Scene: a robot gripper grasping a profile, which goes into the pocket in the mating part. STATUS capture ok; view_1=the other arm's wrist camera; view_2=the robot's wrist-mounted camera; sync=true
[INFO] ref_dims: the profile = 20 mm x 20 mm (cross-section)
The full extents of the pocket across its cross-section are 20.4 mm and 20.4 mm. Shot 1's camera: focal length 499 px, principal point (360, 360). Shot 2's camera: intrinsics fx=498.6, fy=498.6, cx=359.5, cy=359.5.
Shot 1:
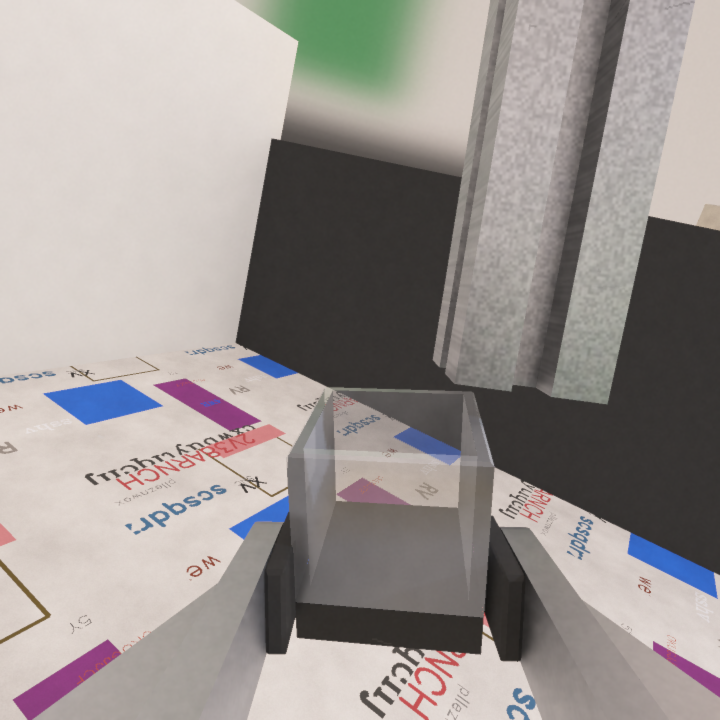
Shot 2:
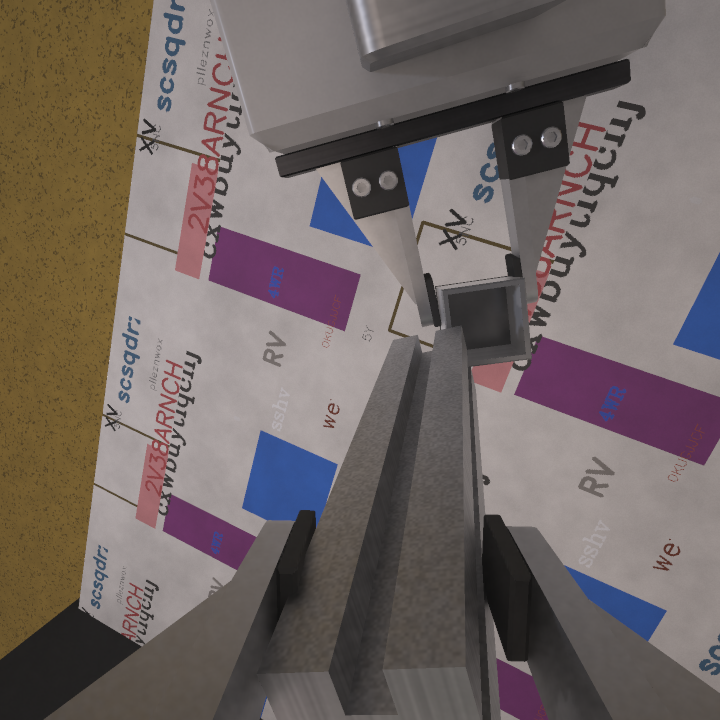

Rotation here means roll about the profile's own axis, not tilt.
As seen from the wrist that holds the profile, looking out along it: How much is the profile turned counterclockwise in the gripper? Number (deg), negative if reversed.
15
